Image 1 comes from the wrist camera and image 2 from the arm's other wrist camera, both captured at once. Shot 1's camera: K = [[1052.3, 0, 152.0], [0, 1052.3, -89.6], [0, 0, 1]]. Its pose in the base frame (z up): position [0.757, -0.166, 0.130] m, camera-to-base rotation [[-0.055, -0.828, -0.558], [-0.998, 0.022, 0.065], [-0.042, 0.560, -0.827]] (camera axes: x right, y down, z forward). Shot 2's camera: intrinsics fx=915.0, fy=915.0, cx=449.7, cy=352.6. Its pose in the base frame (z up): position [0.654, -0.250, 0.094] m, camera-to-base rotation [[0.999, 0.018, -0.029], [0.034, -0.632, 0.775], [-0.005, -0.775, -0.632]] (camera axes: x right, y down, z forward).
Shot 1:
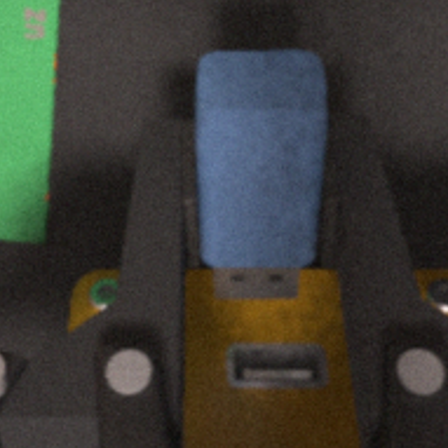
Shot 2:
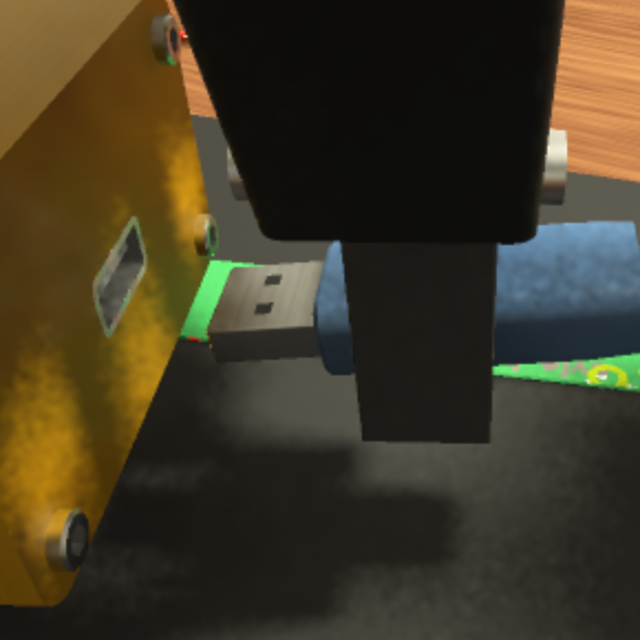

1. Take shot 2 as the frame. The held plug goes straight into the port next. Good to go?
Not yet. Tilt the held plug's tail end 5° down in the image and 4° away from the camera, pivoting on its leading end. Shift the held plug 4.0 mm up in the image and 6.3 mm towards the camera. Then slide it straight in.

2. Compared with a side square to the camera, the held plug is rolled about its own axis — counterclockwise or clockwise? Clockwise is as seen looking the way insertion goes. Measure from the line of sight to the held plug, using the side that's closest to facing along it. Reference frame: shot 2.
Counterclockwise

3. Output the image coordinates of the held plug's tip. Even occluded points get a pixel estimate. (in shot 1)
(255, 285)

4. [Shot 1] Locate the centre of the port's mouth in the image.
(276, 365)

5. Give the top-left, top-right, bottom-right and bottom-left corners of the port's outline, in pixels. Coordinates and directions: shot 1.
(233, 349), (318, 350), (322, 381), (233, 381)

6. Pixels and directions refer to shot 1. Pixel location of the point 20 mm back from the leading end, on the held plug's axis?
(257, 205)

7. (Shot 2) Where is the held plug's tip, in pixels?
(223, 313)

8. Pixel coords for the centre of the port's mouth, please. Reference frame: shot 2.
(121, 275)

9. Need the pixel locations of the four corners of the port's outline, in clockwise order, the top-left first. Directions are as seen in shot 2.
(134, 223), (144, 261), (107, 330), (95, 290)

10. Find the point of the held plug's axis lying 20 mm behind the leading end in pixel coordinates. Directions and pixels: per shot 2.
(401, 301)

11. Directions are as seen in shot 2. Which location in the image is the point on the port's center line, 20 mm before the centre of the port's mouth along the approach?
(312, 278)

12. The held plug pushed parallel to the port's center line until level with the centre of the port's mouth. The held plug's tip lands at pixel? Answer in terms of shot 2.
(143, 312)

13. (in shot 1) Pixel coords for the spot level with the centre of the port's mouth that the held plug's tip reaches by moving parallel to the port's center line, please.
(255, 322)

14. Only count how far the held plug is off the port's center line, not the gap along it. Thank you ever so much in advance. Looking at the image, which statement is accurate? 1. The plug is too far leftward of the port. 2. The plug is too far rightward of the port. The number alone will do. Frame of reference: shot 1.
1
